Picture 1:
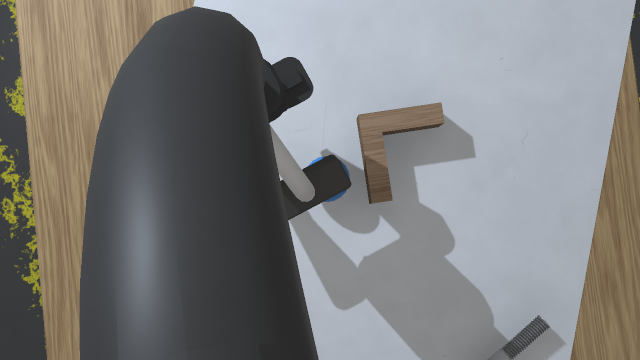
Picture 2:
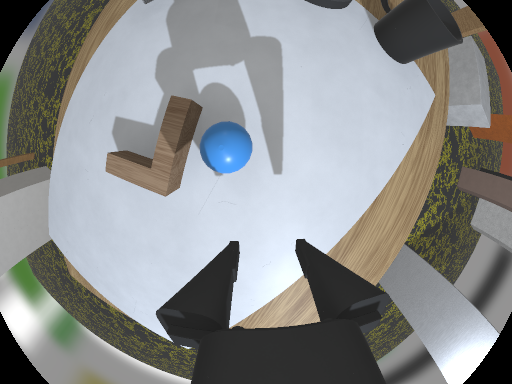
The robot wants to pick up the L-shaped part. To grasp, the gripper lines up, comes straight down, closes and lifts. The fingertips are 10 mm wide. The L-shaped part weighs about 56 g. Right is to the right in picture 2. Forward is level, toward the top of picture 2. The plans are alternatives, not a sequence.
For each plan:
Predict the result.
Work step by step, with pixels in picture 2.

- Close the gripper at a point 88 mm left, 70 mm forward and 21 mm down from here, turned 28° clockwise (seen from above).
Open fingertips: [147, 150] and [188, 170]
Their height above the table: 26 mm
Way in: clear.
The fingers overlap it by 7 mm from their tips.
Width at the pads: 20 mm
Once gripped, the pads press on it about 5° from head-on.
Weight: about 56 g
Center of mass: [156, 155], 17 mm horizontally from the middle of where it's gripped
The pads can hold that.
Answer: It's held firmly, and lifts cleanly.

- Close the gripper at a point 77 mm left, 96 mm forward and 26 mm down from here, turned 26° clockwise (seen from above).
Open fingertips: [158, 122] and [200, 139]
Their height above the table: 20 mm
Way in: a finger hits the ball at [204, 138].
Answer: A finger hits the ball on the way in.

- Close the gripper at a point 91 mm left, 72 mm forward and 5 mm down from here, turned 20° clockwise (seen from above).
Open fingertips: [133, 153] and [178, 167]
Their height above the table: 42 mm
Way in: clear.
Between the pads: nothing. They close 9 mm short of it.
Answer: The fingers miss it, and close on air.

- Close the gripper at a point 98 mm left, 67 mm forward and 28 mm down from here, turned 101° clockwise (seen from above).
Open fingertips: [160, 186] and [163, 138]
Their height above the table: 18 mm
Way in: a finger hits the L-shaped part at [160, 138].
Answer: A finger hits the L-shaped part on the way in.

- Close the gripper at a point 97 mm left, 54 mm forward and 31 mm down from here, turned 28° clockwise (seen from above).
Open fingertips: [146, 166] and [184, 186]
Their height above the table: 15 mm
Way in: a finger hits the L-shaped part at [130, 172].
Answer: A finger hits the L-shaped part on the way in.
